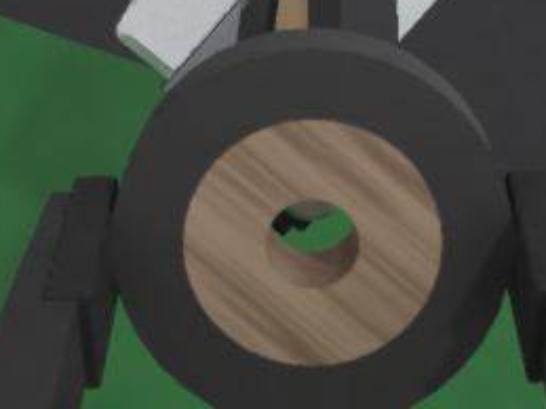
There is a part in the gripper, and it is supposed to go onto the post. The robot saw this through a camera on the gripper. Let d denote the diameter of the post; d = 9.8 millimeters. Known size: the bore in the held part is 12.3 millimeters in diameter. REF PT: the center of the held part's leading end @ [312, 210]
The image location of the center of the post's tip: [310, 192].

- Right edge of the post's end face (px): [335, 193]
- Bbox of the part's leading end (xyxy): [123, 26, 499, 385]
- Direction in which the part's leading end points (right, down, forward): [-0.01, -0.14, 0.99]
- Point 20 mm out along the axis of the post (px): [308, 256]
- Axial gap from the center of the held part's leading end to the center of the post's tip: 6 mm
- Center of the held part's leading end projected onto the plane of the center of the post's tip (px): [312, 193]

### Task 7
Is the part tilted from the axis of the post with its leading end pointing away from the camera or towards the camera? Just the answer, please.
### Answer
Away

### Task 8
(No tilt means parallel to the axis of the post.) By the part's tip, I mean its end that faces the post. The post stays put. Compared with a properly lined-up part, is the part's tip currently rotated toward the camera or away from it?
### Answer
The tip is rotated 2° away from the camera.
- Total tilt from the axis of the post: 2°
